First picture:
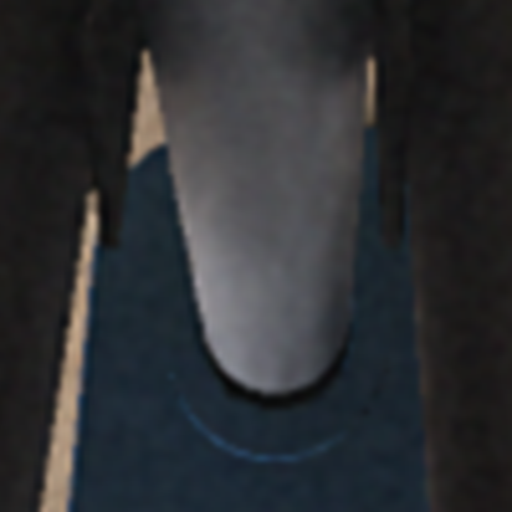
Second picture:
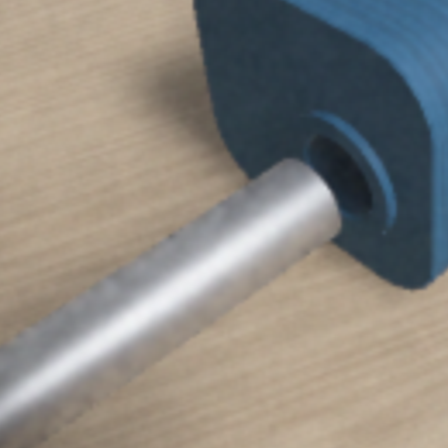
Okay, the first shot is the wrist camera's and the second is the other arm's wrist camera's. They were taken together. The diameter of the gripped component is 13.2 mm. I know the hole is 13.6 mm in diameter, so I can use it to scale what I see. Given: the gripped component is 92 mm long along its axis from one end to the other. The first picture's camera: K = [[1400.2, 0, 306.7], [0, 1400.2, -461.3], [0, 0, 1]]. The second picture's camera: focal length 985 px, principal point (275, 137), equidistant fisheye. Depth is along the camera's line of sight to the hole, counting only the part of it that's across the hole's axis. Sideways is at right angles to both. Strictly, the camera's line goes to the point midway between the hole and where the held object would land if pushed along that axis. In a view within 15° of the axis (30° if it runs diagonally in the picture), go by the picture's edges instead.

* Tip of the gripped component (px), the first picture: (276, 307)
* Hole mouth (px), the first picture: (277, 323)
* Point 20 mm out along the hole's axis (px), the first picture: (273, 256)
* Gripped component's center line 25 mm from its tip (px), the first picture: (270, 216)
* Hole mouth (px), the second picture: (337, 178)
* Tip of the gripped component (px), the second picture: (309, 198)
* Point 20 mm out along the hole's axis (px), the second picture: (231, 251)
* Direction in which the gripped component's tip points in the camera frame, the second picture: [0.75, -0.48, 0.44]
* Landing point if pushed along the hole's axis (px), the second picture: (337, 178)
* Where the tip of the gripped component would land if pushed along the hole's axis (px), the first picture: (277, 324)
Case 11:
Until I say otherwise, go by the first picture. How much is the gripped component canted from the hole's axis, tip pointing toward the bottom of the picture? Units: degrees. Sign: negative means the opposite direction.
-0.1
